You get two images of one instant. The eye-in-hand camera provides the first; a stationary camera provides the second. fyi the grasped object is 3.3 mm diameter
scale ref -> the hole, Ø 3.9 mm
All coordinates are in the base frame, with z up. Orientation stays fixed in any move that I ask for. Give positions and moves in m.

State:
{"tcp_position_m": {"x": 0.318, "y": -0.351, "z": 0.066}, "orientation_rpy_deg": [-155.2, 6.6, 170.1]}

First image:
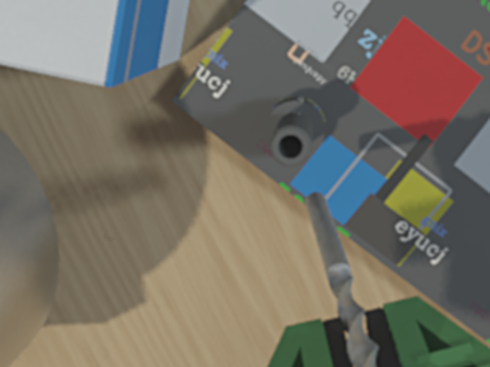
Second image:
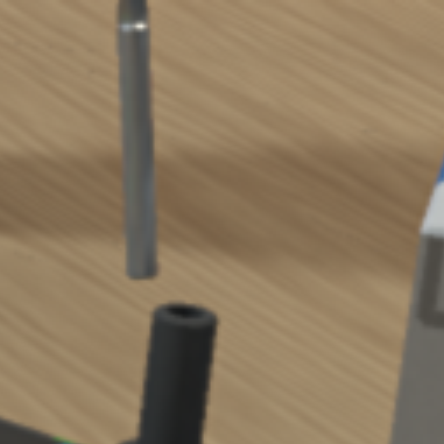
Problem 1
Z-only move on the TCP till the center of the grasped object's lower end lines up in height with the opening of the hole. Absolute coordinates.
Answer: {"x": 0.318, "y": -0.351, "z": 0.066}
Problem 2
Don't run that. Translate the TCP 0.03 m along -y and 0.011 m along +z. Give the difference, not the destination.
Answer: {"x": 0.000, "y": -0.030, "z": 0.011}
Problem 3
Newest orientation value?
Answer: [-155.2, 6.6, 170.1]
